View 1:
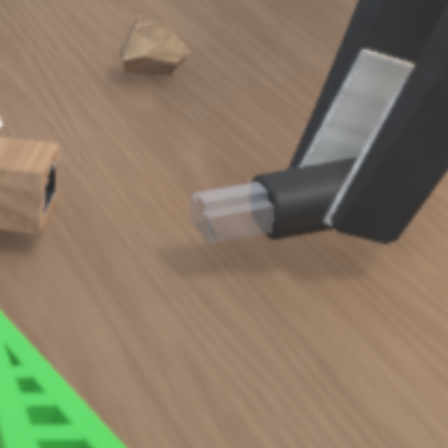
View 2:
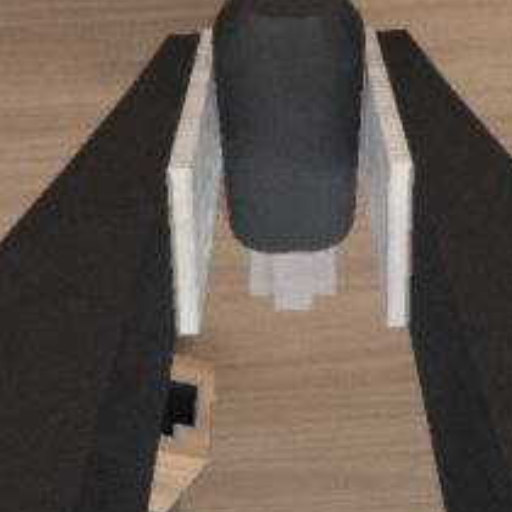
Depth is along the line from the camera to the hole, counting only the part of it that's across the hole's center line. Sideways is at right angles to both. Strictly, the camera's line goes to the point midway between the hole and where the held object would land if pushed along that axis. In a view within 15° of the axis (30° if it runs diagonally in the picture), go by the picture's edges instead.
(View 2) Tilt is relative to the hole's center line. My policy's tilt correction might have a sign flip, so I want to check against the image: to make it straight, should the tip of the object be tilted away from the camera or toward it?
The tip should be tilted toward the camera.
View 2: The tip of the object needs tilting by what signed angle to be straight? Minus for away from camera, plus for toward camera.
+18.7°
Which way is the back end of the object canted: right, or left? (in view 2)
It's canted left.
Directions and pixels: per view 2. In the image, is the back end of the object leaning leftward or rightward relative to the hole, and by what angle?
Leftward, 19.9°
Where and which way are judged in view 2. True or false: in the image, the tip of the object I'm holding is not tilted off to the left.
True
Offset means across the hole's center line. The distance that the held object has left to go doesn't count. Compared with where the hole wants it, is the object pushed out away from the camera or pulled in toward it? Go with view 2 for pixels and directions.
Pushed out
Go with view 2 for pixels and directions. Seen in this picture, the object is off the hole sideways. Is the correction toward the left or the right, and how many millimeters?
Toward the left, 4.7 mm
